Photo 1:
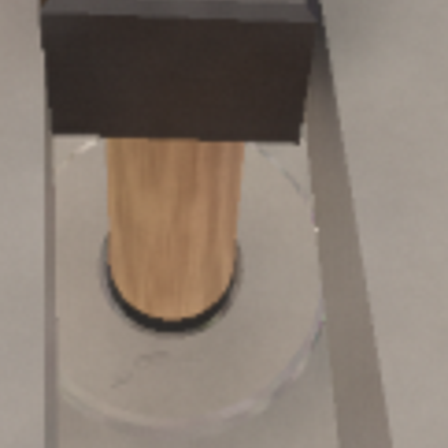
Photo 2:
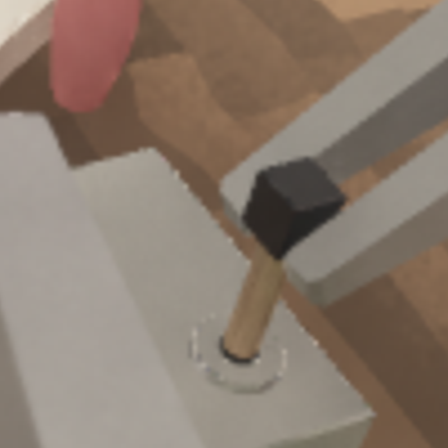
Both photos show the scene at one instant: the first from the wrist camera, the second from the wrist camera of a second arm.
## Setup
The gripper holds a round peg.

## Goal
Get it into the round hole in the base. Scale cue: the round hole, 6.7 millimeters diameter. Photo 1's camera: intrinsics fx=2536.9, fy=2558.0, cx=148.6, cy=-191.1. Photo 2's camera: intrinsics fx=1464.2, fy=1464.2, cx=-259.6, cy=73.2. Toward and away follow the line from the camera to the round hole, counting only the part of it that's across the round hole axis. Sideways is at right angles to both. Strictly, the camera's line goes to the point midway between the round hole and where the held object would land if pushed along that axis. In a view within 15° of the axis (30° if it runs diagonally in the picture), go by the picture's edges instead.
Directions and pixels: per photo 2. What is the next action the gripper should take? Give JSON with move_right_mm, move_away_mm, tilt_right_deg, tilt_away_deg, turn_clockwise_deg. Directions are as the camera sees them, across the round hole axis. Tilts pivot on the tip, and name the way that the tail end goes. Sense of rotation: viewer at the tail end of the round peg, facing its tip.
{"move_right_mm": 0.0, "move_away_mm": 0.0, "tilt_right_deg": 0, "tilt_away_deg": 0, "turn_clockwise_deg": 0}
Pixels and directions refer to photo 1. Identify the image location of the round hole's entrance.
(170, 266)
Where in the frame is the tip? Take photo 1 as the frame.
(171, 258)
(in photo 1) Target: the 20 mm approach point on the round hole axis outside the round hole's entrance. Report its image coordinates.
(174, 122)
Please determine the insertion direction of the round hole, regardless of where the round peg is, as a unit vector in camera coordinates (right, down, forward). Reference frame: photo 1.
[0.00, 0.48, 0.88]
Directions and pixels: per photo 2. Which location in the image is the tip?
(240, 343)
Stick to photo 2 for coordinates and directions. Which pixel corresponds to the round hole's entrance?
(239, 348)
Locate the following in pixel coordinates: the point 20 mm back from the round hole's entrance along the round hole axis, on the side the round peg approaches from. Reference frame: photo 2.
(267, 276)
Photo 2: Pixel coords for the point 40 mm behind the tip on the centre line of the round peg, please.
(300, 189)
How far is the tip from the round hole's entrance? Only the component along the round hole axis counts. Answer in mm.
1.4 mm
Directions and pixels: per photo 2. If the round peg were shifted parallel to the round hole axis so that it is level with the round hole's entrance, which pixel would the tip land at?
(239, 348)
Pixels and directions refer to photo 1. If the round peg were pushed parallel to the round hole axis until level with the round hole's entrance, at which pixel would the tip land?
(171, 266)
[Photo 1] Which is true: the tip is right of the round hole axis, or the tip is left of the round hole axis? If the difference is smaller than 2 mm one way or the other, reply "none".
none
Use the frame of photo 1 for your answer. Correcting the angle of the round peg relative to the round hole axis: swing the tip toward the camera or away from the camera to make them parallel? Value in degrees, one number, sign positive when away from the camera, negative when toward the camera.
0
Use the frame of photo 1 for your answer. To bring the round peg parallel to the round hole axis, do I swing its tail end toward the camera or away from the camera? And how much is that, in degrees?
0°
